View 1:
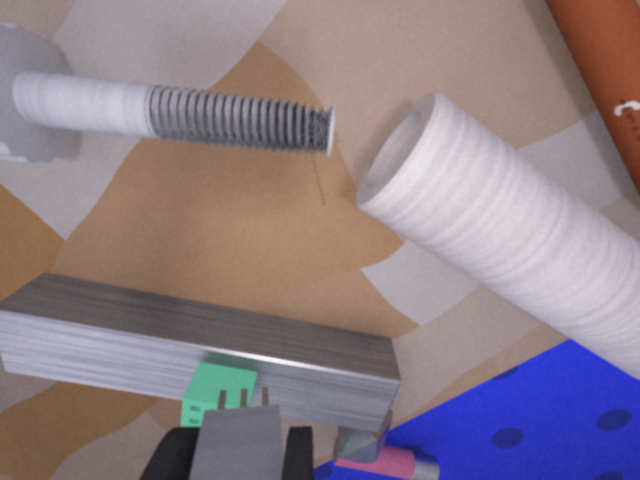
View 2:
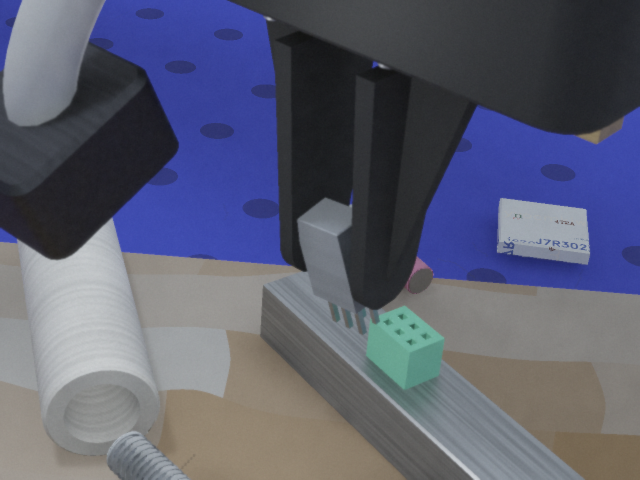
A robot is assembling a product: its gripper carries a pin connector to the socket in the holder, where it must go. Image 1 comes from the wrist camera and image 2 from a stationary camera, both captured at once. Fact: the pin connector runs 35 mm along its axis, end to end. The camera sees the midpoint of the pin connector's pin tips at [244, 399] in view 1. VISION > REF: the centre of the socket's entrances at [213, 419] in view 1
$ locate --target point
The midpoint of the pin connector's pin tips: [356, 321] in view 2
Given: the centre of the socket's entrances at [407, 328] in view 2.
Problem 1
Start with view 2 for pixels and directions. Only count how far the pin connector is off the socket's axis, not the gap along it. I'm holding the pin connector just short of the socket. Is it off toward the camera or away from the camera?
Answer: It's off toward the camera.

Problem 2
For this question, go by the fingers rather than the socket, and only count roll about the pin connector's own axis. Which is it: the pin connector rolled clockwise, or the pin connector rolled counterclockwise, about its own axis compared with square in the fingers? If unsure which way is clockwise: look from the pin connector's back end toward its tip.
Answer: Clockwise

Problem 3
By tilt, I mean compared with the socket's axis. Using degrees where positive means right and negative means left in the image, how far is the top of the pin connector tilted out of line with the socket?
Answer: -15.8°

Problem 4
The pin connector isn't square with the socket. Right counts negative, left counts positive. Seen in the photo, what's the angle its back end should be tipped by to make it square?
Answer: -15.8°

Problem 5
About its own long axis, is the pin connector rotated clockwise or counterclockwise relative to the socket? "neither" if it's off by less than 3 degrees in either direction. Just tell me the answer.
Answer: Counterclockwise

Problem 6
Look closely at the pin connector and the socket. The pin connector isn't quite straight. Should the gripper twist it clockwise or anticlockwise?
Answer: clockwise

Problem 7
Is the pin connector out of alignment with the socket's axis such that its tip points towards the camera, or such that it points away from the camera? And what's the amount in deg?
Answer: Away, 2.7 degrees

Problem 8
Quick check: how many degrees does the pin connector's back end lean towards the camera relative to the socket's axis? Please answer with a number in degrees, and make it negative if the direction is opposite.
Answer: +2.7
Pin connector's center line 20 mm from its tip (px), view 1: [240, 468]
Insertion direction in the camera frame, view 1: [0.01, -0.42, 0.91]
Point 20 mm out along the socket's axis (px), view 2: [415, 267]
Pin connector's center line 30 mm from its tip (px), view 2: [333, 229]
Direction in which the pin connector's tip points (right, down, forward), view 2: [0.21, 0.82, 0.54]
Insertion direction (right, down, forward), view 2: [-0.07, 0.84, 0.54]
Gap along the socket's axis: 2.1 mm
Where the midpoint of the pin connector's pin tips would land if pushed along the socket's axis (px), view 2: [355, 327]
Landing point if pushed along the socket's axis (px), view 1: [246, 393]

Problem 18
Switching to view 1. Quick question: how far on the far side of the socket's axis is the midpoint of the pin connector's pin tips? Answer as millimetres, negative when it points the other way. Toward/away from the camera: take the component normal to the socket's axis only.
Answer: -12.6

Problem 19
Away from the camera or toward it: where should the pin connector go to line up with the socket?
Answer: Away from it
